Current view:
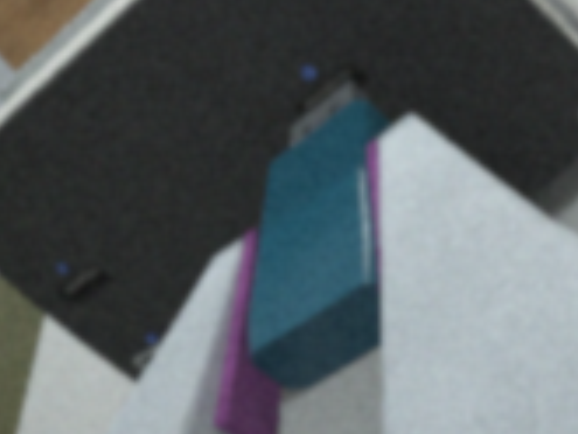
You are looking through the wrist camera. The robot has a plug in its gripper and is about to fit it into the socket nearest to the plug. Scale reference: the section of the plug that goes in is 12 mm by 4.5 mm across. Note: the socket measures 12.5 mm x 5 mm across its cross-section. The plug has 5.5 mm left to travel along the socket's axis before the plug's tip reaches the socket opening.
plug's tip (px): (330, 112)
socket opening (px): (331, 94)
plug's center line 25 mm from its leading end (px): (331, 197)
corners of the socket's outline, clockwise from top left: (292, 107), (349, 59), (371, 79), (314, 127)
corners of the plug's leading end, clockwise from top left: (291, 125), (350, 79), (369, 98), (311, 144)
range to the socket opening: 13.0 cm
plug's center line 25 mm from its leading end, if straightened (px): (331, 197)
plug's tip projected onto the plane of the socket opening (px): (330, 97)
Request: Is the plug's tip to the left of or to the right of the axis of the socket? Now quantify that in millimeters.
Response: 0 mm
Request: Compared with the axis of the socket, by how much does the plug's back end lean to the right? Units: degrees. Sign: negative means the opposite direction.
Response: 0
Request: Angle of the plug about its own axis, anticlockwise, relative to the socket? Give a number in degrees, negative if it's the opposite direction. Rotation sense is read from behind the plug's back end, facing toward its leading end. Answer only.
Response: -2
